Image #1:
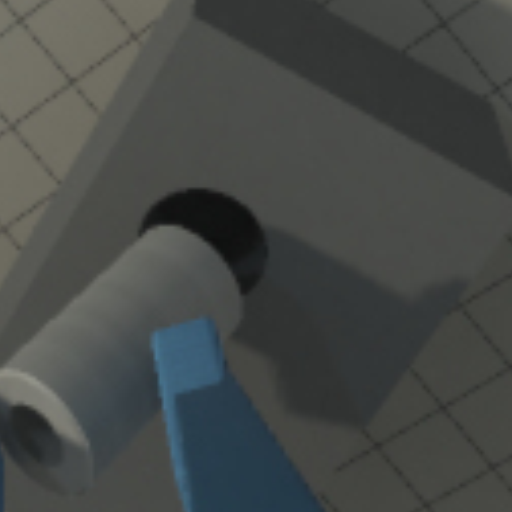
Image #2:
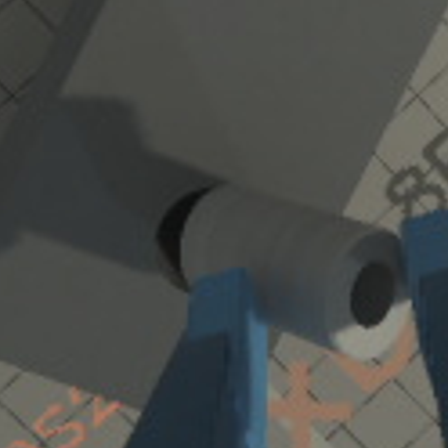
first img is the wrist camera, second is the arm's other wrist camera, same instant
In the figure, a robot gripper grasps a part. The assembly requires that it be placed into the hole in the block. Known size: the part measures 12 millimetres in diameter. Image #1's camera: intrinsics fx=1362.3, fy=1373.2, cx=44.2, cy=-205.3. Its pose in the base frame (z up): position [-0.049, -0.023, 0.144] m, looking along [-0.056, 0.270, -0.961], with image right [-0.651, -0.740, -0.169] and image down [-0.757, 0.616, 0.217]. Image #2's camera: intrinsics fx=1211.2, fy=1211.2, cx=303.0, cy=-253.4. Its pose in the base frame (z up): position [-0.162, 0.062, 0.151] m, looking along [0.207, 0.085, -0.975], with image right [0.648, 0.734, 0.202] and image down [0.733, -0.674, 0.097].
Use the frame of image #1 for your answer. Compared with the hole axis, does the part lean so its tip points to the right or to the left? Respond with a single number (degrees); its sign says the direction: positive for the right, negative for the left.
29
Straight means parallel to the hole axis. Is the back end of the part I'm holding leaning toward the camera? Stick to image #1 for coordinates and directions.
No.
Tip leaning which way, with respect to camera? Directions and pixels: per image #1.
Toward the camera.
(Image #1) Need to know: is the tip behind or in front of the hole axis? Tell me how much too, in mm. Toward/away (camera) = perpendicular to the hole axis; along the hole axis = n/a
Behind, 1.7 mm
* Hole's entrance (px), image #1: (201, 248)
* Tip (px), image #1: (189, 281)
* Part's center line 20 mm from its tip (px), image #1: (57, 413)
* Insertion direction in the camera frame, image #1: [0.17, -0.22, 0.96]
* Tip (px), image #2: (224, 241)
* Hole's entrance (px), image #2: (212, 241)
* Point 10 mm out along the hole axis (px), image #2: (224, 289)
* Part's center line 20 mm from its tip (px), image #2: (351, 286)
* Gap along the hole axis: 3.3 mm
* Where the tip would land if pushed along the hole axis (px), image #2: (220, 227)
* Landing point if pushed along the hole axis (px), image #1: (191, 262)
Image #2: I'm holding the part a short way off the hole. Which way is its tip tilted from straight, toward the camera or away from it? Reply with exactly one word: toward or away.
away
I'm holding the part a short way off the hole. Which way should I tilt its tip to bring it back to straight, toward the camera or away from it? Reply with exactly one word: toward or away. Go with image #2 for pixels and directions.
toward
